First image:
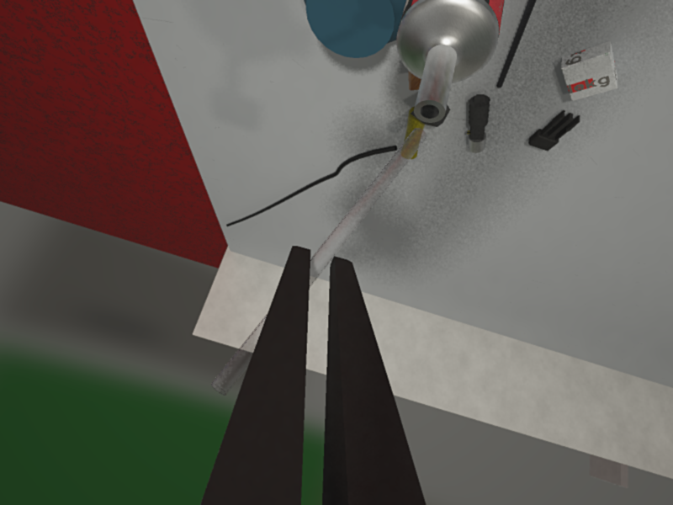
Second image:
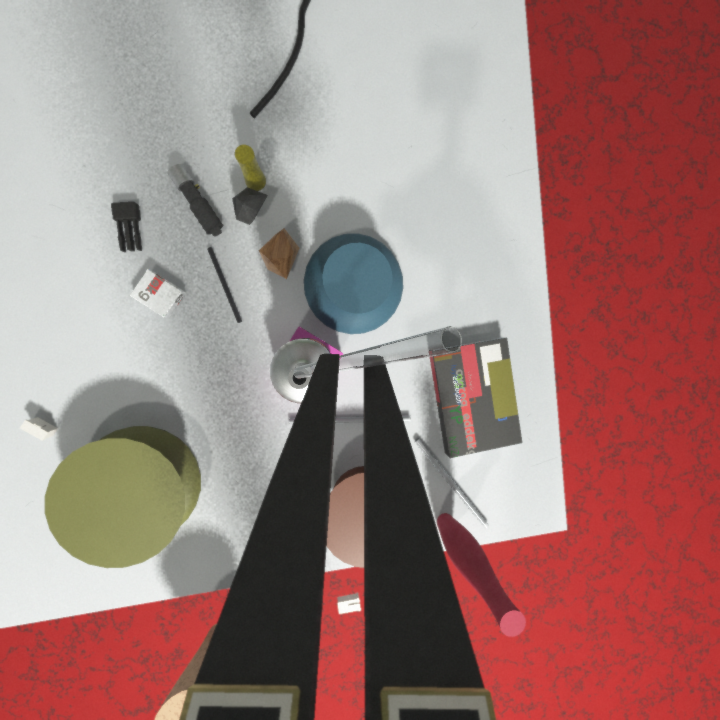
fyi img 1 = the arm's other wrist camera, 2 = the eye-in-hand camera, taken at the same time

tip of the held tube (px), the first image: (420,133)
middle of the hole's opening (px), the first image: (429,111)
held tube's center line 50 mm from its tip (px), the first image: (349,224)
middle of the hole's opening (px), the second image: (299,378)
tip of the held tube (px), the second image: (299,372)
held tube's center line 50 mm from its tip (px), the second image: (333,365)
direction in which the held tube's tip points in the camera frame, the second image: [-0.44, 0.11, 0.89]
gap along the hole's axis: 9 mm
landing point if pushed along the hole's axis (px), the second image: (300,371)
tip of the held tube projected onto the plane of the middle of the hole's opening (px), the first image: (424,117)
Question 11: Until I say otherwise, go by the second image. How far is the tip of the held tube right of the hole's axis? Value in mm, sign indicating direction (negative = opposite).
0
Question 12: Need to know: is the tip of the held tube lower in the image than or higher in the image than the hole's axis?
higher
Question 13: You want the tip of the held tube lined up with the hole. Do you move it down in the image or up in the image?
down
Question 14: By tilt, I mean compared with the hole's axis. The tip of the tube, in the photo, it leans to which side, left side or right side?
left
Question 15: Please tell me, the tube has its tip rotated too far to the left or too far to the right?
Too far to the left.
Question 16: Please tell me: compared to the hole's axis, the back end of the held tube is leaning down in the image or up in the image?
up
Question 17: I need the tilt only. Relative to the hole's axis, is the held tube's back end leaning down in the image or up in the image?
up
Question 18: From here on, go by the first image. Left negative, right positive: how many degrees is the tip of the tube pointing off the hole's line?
22°
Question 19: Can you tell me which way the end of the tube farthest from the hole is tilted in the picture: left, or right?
Left
